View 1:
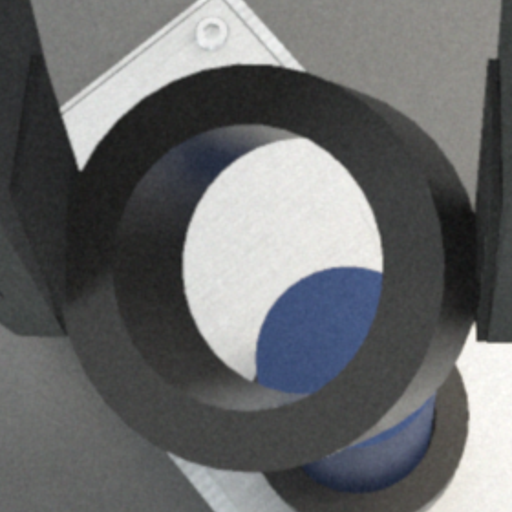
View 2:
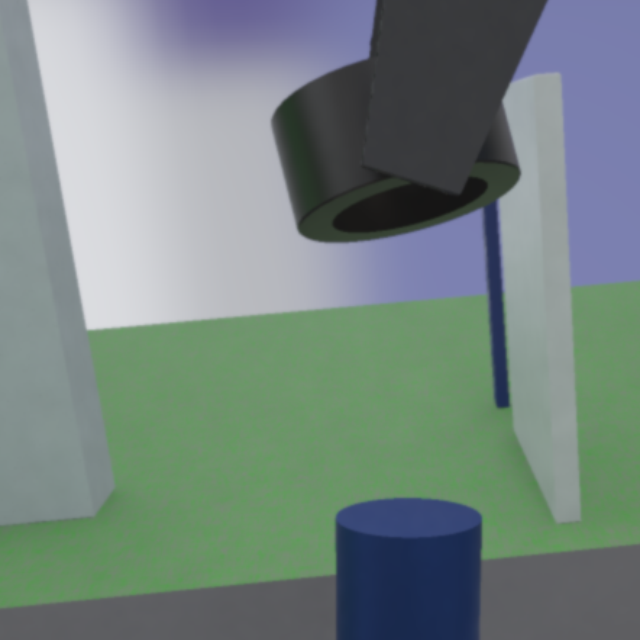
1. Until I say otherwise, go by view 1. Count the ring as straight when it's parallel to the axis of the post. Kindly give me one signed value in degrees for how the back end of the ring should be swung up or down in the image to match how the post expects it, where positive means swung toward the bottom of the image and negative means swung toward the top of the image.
-13°

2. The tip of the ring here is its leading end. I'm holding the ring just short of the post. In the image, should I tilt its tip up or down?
Down

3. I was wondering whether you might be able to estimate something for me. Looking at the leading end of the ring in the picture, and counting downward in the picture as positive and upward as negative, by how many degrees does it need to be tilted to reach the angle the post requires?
+13°

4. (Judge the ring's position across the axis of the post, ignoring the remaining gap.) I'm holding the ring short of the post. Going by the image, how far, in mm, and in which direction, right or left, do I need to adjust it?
2.4 mm, right

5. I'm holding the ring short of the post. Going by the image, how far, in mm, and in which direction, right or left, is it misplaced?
2.4 mm, left

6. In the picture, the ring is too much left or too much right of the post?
Too much left

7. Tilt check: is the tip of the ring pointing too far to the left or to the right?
right

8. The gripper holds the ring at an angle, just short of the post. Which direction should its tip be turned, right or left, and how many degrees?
Left, 14 degrees

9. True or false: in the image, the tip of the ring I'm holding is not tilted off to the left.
True
